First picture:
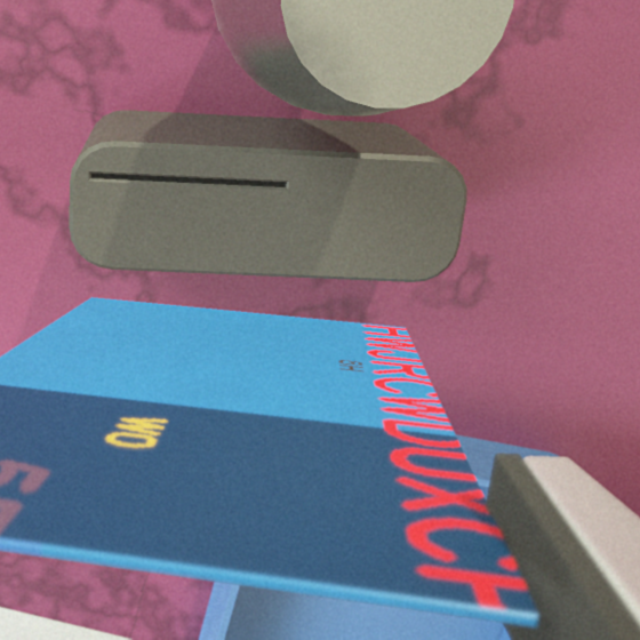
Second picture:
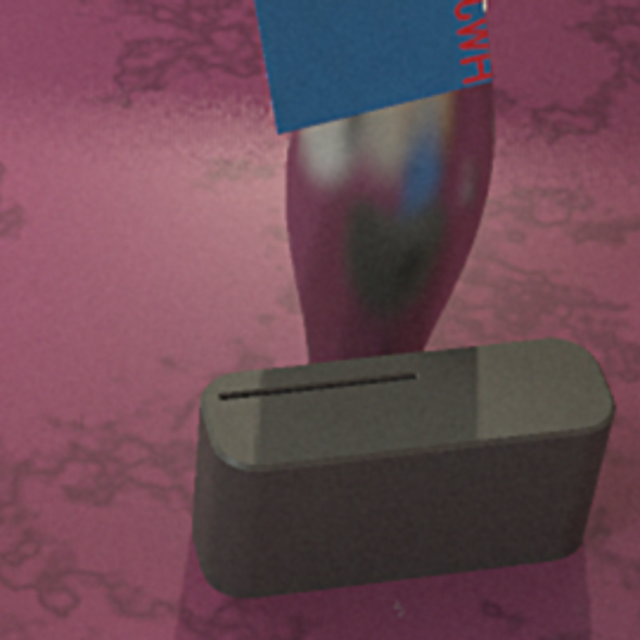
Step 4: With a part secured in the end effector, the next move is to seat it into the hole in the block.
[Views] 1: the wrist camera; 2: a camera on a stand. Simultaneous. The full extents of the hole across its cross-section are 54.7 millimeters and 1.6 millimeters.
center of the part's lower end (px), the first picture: (244, 314)
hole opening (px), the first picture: (189, 180)
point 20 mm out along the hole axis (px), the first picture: (190, 200)
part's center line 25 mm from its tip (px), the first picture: (227, 349)
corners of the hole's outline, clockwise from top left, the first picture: (93, 173), (284, 182), (283, 188), (93, 179)
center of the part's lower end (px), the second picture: (384, 107)
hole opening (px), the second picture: (319, 385)
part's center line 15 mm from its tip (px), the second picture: (377, 52)
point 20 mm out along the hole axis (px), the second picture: (326, 331)
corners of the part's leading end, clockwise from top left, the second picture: (282, 132), (485, 81), (486, 82), (283, 134)
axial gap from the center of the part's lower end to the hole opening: 0.0927 m
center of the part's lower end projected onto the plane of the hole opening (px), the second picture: (348, 381)
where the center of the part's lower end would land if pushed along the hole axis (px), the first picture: (218, 180)
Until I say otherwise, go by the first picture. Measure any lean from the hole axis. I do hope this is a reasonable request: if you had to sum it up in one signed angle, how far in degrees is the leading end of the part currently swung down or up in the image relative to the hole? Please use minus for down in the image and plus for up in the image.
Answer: -12°
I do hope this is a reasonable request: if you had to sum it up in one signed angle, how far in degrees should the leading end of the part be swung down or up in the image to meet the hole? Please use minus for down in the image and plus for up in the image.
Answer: +12°
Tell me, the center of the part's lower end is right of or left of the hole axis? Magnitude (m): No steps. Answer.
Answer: 0.0082 m right
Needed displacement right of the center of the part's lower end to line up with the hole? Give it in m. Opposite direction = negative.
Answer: -0.0082
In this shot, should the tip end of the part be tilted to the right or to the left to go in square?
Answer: It should be tilted to the left.
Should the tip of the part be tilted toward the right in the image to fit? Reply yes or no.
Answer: no
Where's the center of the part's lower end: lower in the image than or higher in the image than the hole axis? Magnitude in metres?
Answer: 0.0000 m
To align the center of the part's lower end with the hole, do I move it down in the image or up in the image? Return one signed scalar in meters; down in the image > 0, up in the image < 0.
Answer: 0.0000
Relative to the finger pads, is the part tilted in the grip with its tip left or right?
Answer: right
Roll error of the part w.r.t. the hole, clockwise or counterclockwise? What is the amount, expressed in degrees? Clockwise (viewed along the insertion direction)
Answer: 0 deg
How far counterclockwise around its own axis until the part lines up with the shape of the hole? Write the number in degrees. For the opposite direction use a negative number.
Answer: 0
